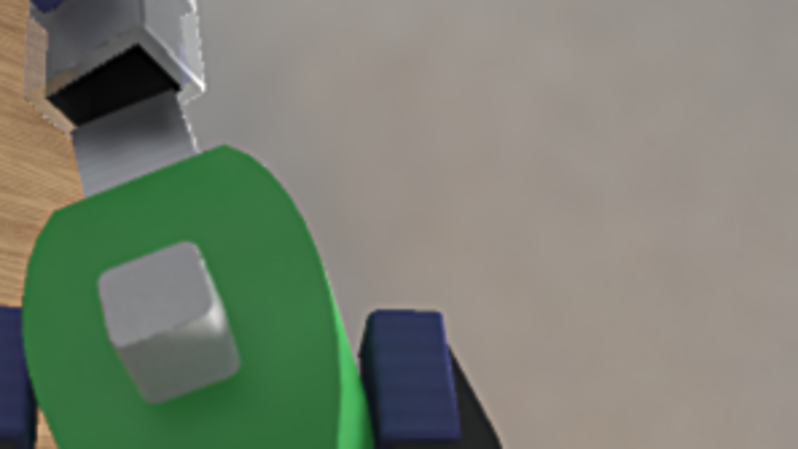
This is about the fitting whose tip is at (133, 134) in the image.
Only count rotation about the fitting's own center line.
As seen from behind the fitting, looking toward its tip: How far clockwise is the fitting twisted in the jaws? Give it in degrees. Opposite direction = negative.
-18.9
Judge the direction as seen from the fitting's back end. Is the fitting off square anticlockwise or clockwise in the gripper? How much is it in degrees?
18.9 degrees anticlockwise
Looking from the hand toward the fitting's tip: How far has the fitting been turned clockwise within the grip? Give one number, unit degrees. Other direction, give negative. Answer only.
-18.9
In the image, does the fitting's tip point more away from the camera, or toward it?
away
